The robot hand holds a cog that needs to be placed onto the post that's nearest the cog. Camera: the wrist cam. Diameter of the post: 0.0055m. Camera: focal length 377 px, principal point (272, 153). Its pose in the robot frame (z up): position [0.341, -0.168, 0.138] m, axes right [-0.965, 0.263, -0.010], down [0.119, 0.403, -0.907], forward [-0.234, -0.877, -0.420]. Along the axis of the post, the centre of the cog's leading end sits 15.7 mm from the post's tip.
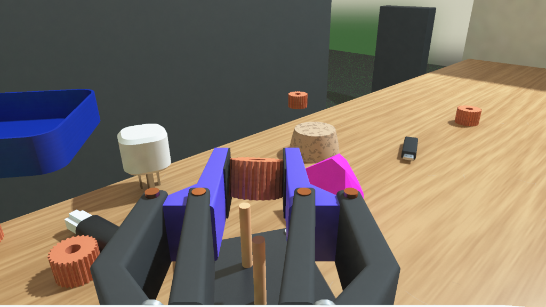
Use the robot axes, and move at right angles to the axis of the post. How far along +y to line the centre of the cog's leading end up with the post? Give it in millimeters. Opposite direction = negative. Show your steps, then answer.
Move right ≈ 0.5 mm, along [-0.98, 0.21, 0.00]
Move farther from the camera ≈ -9.3 mm, along [-0.21, -0.98, 0.00]
y: 0.5 × 0.21 + -9.3 × -0.98 = 9.2 mm
Final answer: 9.2

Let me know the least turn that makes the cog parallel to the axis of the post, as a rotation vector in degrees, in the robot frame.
[-20, 8, 0]

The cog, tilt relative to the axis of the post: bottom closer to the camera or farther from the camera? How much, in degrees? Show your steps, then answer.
If it were straight, the cog would be seen about 59° from end-on
It's seen about 80° from end-on
Its rear end leans 80 - 59 = 21° farther from the camera, so its bottom points closer to the camera
Final answer: 21° closer

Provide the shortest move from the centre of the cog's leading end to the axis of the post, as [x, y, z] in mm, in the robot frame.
[1.4, 9.2, 0.0]

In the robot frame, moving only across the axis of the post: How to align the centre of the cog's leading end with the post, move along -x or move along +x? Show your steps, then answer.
Move right ≈ 0.5 mm, along [-0.98, 0.21, 0.00]
Move farther from the camera ≈ -9.3 mm, along [-0.21, -0.98, 0.00]
x: 0.5 × -0.98 + -9.3 × -0.21 = 1.5 mm
Final answer: +x

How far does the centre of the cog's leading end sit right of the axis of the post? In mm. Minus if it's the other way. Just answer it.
-0.5

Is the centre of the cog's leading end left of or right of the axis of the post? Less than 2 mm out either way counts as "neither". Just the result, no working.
neither

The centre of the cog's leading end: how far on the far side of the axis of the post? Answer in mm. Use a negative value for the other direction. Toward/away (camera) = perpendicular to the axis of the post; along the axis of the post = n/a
9.3

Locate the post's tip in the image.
(258, 239)

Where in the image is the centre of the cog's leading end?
(255, 195)

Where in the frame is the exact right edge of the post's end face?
(265, 239)

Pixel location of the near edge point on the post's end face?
(258, 243)

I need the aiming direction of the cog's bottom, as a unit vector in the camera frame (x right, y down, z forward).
[-0.04, 1.00, 0.06]

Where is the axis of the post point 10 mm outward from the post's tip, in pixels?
(257, 219)

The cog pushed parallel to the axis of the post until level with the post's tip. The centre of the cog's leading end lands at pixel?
(256, 226)
